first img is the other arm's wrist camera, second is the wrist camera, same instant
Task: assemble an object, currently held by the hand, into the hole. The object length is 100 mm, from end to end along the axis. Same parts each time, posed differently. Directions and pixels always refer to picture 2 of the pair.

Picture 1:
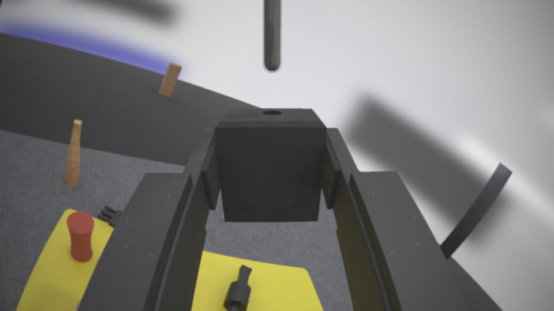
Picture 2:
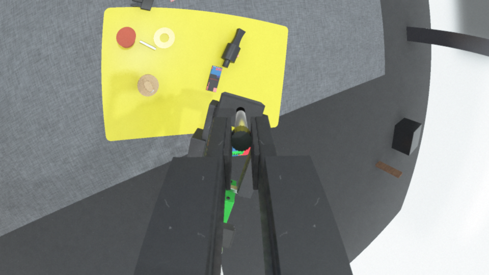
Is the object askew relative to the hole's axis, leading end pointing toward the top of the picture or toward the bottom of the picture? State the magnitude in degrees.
0.0°

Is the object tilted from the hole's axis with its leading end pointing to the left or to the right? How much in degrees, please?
0.1° left

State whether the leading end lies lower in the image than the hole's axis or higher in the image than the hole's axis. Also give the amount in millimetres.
0.5 mm lower

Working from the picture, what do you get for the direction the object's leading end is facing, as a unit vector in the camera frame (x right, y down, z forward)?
[-0.01, -0.26, 0.97]

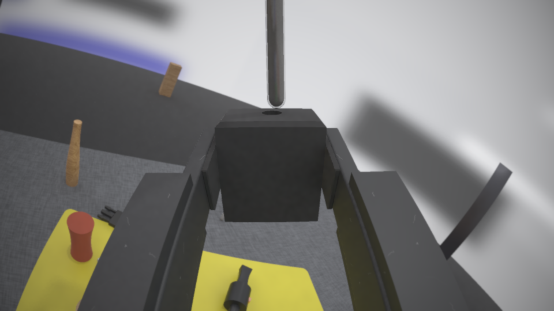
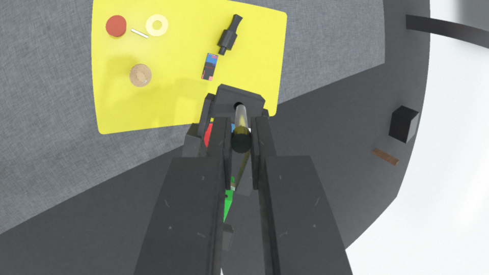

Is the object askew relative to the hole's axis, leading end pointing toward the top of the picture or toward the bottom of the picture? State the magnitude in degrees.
0.0°

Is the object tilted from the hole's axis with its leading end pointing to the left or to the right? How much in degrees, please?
1.0° right

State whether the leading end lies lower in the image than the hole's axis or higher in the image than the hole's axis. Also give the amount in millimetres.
1.1 mm lower

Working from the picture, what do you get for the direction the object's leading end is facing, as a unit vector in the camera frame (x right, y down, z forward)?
[-0.01, -0.33, 0.95]
